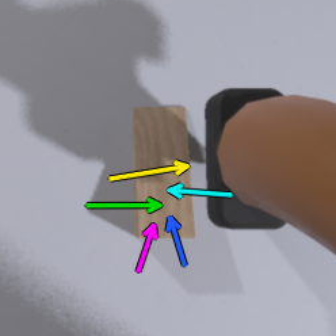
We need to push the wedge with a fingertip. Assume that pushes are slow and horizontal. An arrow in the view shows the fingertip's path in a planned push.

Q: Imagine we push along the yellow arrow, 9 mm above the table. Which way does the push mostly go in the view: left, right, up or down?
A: right

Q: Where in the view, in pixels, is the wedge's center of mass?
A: (162, 189)

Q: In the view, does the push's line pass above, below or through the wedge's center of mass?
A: Above it

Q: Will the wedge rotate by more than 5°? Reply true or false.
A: true
